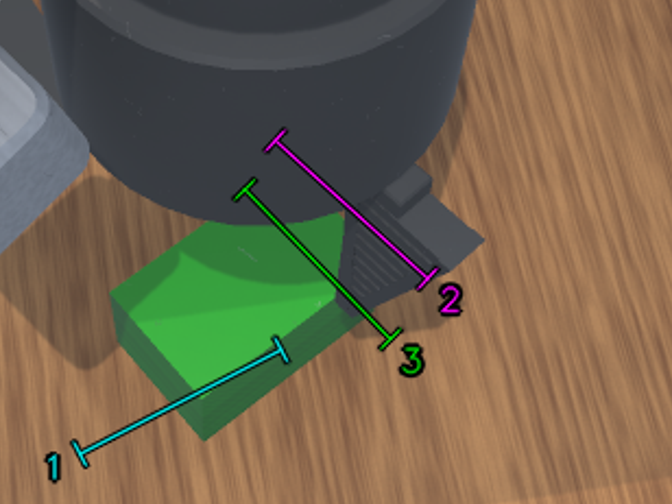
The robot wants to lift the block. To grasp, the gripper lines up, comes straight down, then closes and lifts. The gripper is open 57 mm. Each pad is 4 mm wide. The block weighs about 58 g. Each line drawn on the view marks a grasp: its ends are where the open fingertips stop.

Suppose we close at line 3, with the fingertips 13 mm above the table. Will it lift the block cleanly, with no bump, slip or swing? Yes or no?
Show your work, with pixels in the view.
Open fingertips: [244, 189] and [390, 339]
Way in: clear.
The fingers overlap it by 18 mm from their tips.
Width at the pads: 35 mm
Once gripped, the pads press on it head-on.
Weight: about 58 g
Center of mass: [246, 302], 22 mm horizontally from the middle of where it's gripped
The pads can hold that.
Answer: Yes
